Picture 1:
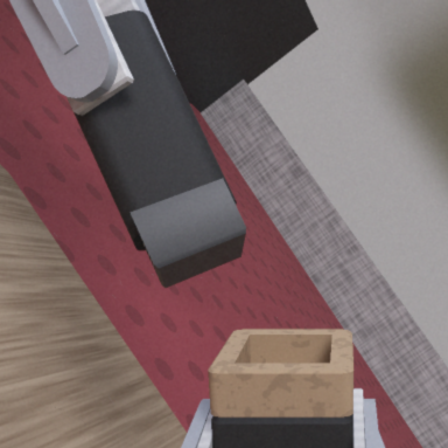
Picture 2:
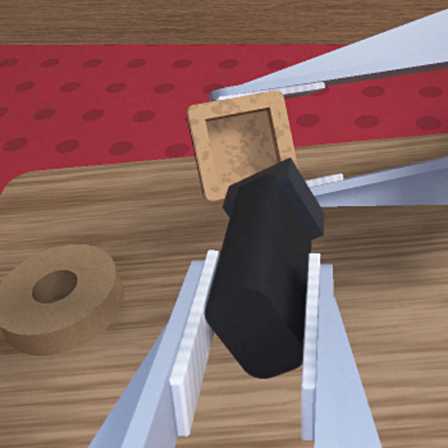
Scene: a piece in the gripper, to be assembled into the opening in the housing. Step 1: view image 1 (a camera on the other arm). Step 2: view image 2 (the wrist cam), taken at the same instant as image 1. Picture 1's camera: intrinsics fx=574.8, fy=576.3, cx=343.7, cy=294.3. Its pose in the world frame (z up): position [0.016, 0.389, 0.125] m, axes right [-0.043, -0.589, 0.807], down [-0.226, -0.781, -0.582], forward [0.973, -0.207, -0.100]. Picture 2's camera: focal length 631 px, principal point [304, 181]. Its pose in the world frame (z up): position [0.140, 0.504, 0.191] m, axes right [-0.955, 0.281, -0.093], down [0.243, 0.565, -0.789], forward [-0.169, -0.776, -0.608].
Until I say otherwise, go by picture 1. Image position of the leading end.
[203, 262]

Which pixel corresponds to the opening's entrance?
[287, 347]

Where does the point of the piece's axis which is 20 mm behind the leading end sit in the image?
[159, 166]

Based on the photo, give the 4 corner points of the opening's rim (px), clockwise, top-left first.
[249, 334], [332, 334], [330, 362], [234, 362]

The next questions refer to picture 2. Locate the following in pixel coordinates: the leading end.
[277, 197]

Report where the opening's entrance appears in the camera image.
[244, 145]

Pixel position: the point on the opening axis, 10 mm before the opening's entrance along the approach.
[247, 142]

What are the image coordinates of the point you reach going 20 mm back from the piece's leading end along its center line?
[269, 245]

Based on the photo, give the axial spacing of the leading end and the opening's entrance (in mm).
17.7 mm

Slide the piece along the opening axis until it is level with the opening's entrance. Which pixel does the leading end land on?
[268, 196]

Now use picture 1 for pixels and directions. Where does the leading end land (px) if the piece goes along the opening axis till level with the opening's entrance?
[208, 353]

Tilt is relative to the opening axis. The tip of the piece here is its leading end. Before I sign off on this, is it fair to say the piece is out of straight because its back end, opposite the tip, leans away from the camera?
Yes

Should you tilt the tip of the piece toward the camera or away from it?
away

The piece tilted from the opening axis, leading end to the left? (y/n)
no

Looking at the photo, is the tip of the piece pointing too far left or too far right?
It's pointing too far right.

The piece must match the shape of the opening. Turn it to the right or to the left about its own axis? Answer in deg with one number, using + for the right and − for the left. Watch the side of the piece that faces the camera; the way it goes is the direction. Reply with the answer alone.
-18.6

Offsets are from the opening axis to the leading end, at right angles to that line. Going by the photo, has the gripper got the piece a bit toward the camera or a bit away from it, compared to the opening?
A bit toward the camera, 1.0 mm.

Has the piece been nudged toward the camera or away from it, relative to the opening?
Toward it

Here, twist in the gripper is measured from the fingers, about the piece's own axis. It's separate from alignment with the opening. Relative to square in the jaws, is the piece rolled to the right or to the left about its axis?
right

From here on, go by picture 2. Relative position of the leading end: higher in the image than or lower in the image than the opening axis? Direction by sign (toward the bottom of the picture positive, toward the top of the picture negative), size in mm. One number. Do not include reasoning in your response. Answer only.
13.6

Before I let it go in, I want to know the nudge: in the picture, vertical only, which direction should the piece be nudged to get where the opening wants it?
Up
